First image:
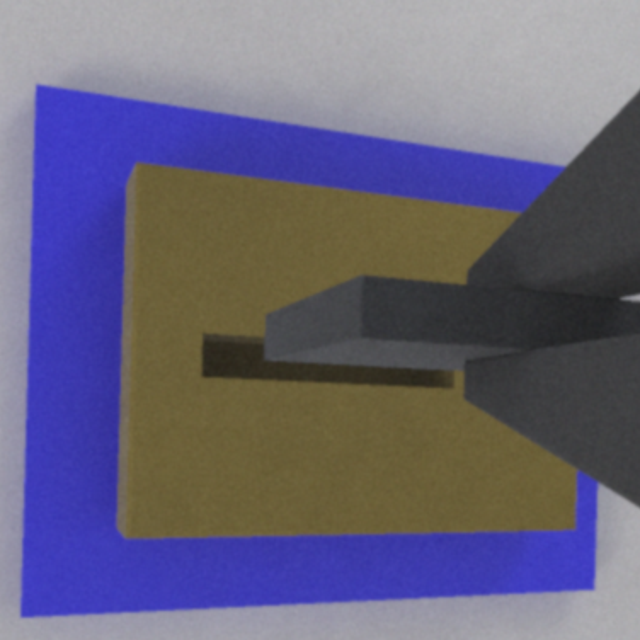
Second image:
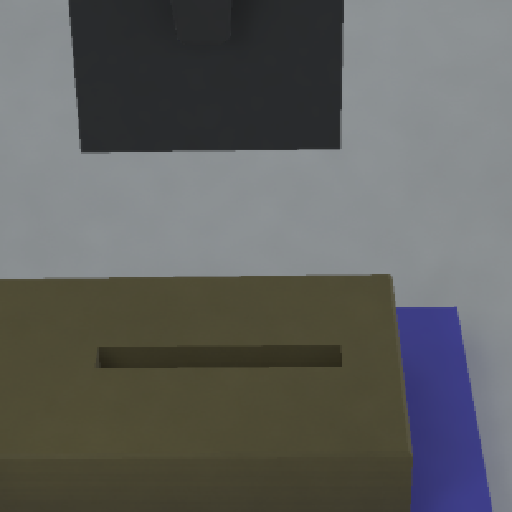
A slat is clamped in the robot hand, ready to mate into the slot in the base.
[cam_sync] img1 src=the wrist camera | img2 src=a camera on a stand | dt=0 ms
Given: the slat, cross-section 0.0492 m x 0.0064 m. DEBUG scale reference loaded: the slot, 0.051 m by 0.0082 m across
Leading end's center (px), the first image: (426, 347)
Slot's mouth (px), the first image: (335, 362)
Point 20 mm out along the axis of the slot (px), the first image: (367, 357)
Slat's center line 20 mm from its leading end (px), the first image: (481, 338)
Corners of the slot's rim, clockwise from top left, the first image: (202, 332), (455, 349), (454, 389), (201, 377)
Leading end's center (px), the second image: (210, 144)
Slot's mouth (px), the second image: (218, 356)
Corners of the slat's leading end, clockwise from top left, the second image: (84, 138), (339, 135), (340, 149), (80, 153)
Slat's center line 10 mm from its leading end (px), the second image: (209, 95)
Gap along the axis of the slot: 48 mm
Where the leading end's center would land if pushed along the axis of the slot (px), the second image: (218, 356)
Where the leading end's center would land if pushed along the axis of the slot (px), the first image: (335, 362)
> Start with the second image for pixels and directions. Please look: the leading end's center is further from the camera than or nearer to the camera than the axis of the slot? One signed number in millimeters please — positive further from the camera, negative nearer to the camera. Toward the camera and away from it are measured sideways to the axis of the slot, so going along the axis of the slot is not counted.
0
